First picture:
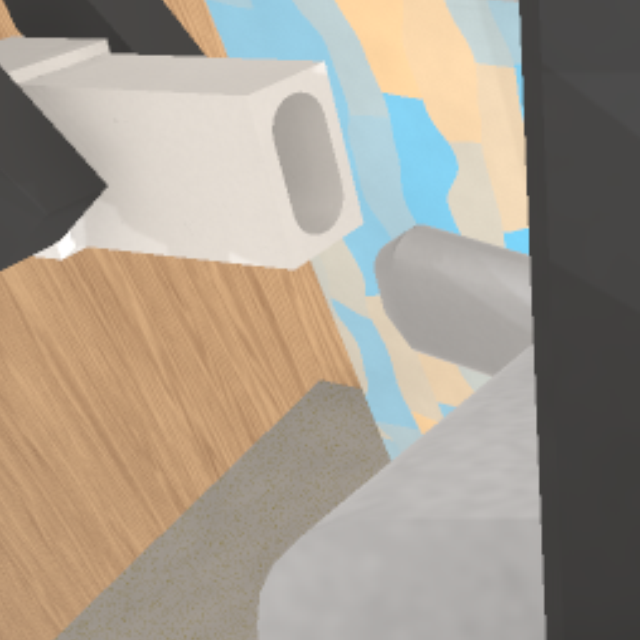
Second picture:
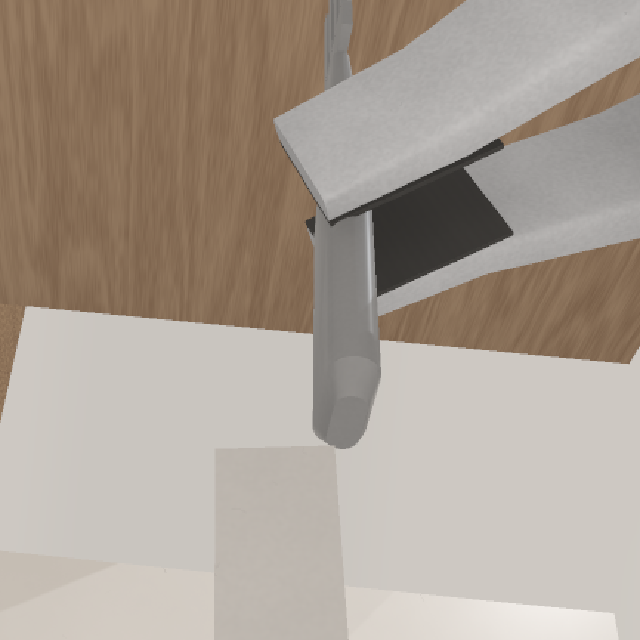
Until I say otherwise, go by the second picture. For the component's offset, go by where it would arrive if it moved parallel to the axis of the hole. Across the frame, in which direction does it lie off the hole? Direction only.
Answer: right
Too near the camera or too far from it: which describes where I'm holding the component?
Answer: Too far from it.
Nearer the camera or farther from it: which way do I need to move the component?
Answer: Nearer the camera.
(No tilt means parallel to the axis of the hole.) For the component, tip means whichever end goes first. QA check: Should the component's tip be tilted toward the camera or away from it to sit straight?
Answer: The tip should be tilted 9° away from the camera.
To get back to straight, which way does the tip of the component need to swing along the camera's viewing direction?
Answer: Away from the camera
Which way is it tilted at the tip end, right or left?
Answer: left
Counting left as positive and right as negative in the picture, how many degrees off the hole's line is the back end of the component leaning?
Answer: -3°
